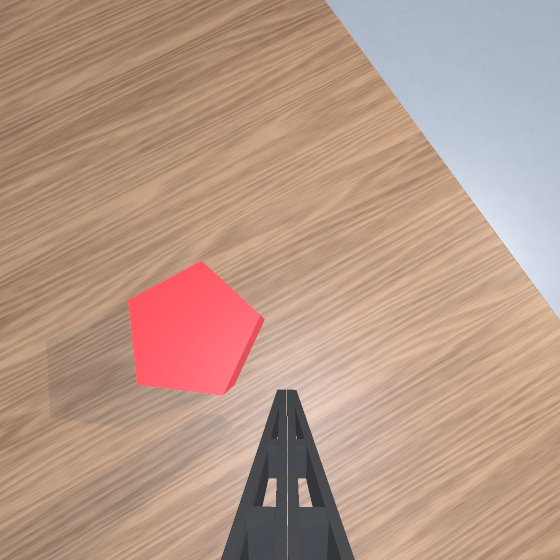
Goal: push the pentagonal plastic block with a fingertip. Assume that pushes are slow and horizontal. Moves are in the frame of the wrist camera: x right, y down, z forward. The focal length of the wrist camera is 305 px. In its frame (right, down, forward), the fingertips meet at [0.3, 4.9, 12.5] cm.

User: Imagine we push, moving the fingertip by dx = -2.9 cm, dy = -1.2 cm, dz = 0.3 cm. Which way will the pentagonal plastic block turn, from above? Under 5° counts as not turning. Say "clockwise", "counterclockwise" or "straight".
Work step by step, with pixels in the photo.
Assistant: The push goes from [286, 398] to [218, 367].
In the photo, it goes mostly left.
The center of mass is at [199, 330].
The push's line passes below the center of mass.
Pushing left, below the center of mass, turns it clockwise.
Answer: clockwise

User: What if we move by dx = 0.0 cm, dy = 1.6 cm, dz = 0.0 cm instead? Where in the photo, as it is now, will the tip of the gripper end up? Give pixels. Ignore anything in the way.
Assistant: [286, 438]
